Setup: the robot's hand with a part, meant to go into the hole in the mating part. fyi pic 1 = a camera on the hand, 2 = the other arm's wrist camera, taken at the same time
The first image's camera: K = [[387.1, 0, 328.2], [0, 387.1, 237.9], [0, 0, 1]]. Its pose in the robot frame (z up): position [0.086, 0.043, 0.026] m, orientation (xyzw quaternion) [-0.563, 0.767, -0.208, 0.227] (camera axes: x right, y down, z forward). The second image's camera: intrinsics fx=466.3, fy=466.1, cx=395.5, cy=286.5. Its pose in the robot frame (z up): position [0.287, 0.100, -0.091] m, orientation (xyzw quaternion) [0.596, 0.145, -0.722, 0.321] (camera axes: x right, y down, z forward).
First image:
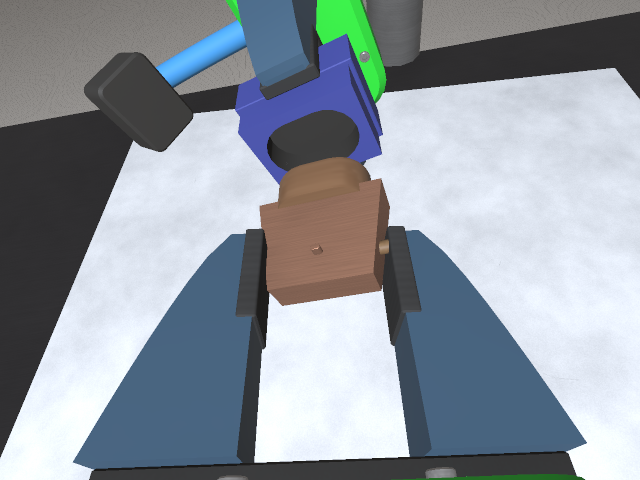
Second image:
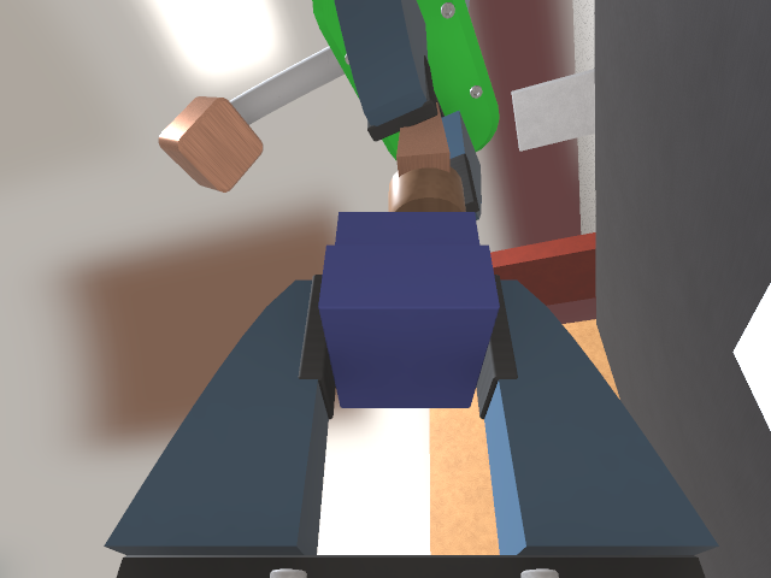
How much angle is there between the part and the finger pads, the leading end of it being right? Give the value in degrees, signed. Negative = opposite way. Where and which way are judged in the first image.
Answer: 2

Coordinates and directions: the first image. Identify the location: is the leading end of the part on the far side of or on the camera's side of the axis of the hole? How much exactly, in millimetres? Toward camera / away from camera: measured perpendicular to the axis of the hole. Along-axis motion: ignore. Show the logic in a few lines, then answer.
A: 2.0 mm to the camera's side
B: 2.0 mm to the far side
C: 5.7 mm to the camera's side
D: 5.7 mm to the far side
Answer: The first image: leading end at (324, 182), hole at (312, 144)
The second image: leading end at (428, 237), hole at (405, 271)
Let g be the gap along the axis, d the offset away from the first image's camera, and s the offset to the right in the first image
s ≈ 3.5 mm
In the first image it looks 12.9 mm out along the axis: 0.63 g + 0.77 d - 0.02 s = 12.9
In the second image it looks 6.6 mm across the axis (right is positive): 0.93 d + 0.37 s = 6.6
Solving: g = 13.6 mm, d = 5.7 mm
=> D

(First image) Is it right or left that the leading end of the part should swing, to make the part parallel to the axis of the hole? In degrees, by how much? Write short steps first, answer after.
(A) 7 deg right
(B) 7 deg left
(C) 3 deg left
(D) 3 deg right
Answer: Leading end at (324, 182)
30 mm back along its center line: (324, 256)
If it were straight, that would be at (329, 255)
The difference has a component of 4.7 px left
At about 3.39 px/mm, that's 4.7 / 3.39 = 1.4 mm
Its back end leans asin(1.4 / 30) = 3° that way, so its leading end points right
=> C

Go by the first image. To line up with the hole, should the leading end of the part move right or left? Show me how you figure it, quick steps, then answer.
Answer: Leading end at (324, 182), hole at (312, 144)
Gap along the axis ≈ 13.4 mm
Pushed straight in, it lands at (323, 156)
Its miss has a component of 9.7 px right
Scale that way ≈ 2.81 px/mm
Offset = 9.7 / 2.81 = 3.5 mm
=> left

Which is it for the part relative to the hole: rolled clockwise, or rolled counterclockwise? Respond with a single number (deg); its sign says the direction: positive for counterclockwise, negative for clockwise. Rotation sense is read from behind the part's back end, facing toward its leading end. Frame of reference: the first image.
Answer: -6

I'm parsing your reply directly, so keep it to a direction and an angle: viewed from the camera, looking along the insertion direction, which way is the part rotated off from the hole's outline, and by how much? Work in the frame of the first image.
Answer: clockwise 6°

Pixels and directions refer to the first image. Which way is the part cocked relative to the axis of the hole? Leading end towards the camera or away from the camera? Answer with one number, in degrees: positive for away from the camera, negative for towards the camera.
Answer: -1

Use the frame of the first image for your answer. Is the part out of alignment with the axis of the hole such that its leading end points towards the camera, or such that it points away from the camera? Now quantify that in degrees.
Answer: 1 deg towards

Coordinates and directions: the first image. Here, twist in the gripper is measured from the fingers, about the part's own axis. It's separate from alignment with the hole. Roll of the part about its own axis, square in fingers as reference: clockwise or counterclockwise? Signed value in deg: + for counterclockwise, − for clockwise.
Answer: 19

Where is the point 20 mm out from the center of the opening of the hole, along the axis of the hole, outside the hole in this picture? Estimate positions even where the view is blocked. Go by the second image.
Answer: (404, 218)

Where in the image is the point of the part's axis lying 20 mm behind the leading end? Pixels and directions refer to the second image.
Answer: (425, 188)

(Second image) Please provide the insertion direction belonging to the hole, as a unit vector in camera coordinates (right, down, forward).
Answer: [0.00, 0.78, -0.63]

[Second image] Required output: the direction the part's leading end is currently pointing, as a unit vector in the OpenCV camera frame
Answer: [0.00, 0.81, -0.59]

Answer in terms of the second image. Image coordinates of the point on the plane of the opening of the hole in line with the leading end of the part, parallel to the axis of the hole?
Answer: (430, 273)

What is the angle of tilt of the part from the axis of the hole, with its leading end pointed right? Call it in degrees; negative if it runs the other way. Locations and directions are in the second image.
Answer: 0

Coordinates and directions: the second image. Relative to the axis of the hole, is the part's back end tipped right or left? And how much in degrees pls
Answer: 0 deg
